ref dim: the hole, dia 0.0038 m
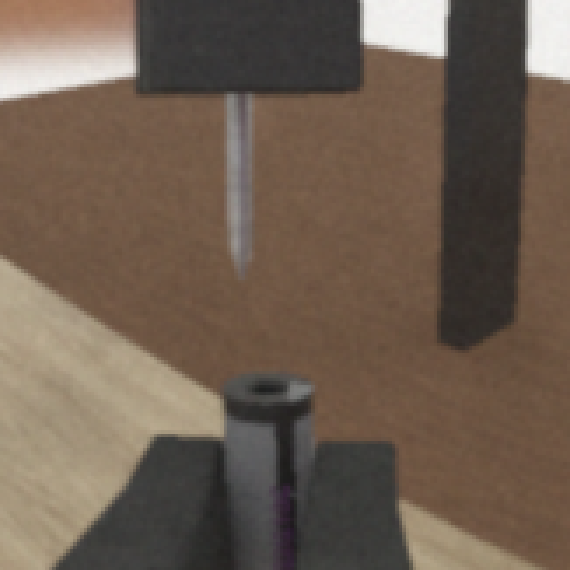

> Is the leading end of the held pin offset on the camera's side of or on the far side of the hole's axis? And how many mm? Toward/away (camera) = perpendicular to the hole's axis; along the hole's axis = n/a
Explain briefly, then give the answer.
Tip at [242, 279], hole at [267, 386]
Gap along the axis ≈ 13.1 mm
Pushed straight in, it lands at [246, 409]
Its miss has a component of 21.8 px towards the camera
Scale that way ≈ 3.53 px/mm
Offset = 21.8 / 3.53 = 6.2 mm
So: camera's side, 6.2 mm
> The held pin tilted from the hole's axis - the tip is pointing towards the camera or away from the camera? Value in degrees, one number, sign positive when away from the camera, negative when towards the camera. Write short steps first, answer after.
If it were straight, the held pin would be seen about 76° from end-on
It's seen about 80° from end-on
Its rear end leans 80 - 76 = 4° away from the camera, so its tip points towards the camera
So: -4
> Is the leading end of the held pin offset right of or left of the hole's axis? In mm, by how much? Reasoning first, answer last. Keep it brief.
Tip at [242, 279], hole at [267, 386]
Gap along the axis ≈ 13.1 mm
Pushed straight in, it lands at [246, 409]
Its miss has a component of 22.1 px left
Scale that way ≈ 10.04 px/mm
Offset = 22.1 / 10.04 = 2.2 mm
So: left, 2.2 mm
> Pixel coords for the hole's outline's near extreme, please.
[267, 393]
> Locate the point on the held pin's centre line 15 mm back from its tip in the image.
[239, 120]
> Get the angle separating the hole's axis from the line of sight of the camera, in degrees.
70 degrees
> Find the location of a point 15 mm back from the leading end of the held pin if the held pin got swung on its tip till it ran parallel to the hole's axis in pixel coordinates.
[239, 120]
